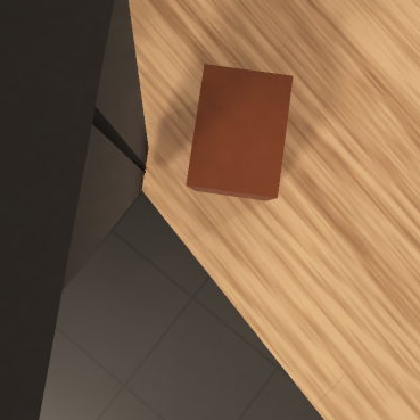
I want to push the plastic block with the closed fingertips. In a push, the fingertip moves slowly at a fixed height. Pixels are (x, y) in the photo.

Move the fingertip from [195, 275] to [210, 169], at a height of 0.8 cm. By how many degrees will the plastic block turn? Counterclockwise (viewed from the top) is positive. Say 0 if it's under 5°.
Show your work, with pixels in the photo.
In the photo, it goes mostly up.
The center of mass is at [238, 140]. Projected to the push's height, it's at [237, 145].
The push's line passes left of the center of mass.
Pushing up, left of the center of mass, turns it clockwise.
Answer: -10
